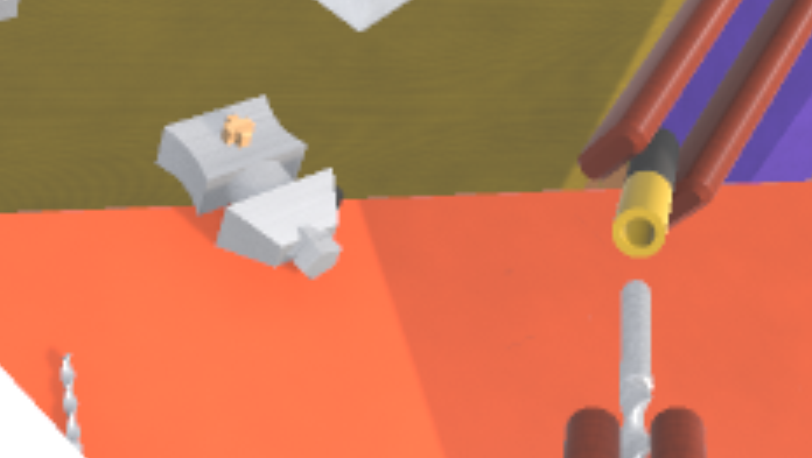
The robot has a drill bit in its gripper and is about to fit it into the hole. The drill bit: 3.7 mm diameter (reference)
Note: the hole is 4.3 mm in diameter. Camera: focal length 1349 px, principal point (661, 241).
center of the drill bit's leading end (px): (635, 291)
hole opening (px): (638, 232)
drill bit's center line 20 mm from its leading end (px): (635, 372)
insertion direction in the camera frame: [0.07, -0.40, 0.91]
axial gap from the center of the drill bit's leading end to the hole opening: 7.3 mm
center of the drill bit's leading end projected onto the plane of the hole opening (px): (640, 268)
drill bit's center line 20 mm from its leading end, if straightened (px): (621, 364)

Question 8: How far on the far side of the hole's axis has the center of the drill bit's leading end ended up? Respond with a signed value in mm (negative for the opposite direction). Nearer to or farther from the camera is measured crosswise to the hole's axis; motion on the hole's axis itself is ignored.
5.1

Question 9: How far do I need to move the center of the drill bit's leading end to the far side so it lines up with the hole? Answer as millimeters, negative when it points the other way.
-5.1

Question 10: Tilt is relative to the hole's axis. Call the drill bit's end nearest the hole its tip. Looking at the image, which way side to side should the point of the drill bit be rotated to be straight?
Right

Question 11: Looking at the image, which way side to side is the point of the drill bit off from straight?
Left
